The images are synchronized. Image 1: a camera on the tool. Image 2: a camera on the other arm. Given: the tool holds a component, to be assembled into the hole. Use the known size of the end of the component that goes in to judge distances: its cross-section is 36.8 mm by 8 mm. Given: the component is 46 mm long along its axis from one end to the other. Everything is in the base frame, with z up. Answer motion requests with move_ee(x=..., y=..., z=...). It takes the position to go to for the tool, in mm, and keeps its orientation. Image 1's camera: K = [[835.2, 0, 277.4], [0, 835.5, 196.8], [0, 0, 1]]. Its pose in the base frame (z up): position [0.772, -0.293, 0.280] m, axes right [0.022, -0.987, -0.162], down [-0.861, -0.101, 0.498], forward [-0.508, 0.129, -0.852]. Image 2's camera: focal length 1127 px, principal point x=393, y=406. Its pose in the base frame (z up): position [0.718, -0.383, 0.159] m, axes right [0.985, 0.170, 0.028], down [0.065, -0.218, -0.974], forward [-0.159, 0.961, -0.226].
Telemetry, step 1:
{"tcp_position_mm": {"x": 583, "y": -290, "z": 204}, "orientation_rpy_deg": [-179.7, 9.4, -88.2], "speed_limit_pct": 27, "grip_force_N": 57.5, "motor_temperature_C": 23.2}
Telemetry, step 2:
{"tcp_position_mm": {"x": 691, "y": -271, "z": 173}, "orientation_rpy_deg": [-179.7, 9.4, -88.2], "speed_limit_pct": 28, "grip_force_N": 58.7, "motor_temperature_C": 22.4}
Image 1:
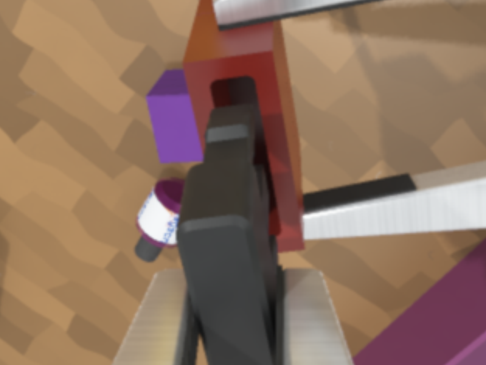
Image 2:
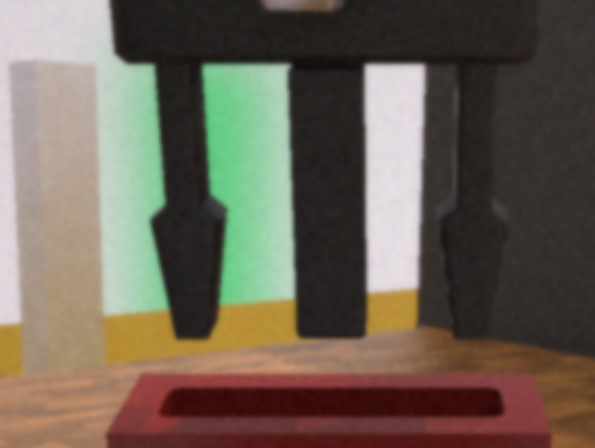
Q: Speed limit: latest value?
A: 28%

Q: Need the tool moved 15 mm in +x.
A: move_ee(x=706, y=-271, z=173)

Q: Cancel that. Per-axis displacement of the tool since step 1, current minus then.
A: {"x": 108, "y": 19, "z": -31}

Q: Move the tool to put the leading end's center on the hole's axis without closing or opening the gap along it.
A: move_ee(x=691, y=-271, z=173)
